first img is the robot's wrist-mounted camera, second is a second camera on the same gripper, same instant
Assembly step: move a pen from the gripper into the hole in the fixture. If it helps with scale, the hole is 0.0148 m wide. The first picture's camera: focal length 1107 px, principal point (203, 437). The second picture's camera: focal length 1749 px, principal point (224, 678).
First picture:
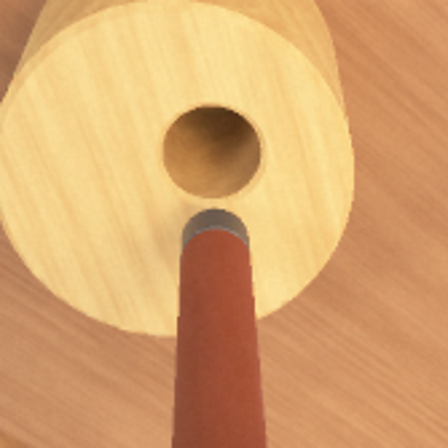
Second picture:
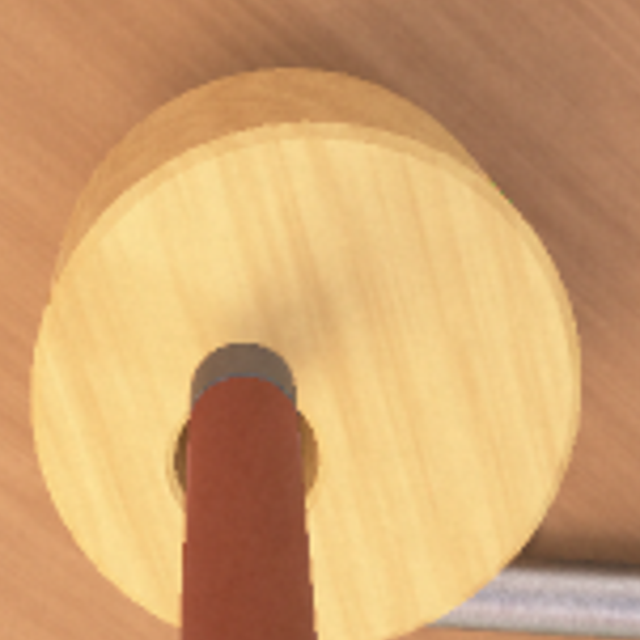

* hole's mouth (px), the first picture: (211, 156)
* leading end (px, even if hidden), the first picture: (215, 238)
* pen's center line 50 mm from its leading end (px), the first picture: (218, 412)
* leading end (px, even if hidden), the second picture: (242, 388)
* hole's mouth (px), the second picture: (247, 463)
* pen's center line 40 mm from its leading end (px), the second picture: (247, 599)
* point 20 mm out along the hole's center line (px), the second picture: (255, 537)
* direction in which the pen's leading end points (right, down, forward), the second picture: [0.00, -0.54, 0.84]
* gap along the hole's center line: 6.7 mm
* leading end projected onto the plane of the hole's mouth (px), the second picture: (240, 367)
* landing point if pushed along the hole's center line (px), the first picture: (215, 216)

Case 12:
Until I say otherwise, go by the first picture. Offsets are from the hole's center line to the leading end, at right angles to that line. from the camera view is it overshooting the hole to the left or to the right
to the right

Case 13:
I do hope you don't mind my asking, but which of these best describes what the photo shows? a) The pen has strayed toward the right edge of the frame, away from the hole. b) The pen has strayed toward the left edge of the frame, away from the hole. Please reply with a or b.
a

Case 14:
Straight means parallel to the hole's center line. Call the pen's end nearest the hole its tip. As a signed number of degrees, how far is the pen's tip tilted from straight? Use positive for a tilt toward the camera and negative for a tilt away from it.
-6.3°

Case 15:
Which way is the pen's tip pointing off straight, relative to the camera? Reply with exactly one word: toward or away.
away

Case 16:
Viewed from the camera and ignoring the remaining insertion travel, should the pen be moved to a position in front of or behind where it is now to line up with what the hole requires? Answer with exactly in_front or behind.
in_front

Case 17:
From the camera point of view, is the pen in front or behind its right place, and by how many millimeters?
Behind, 9.9 mm
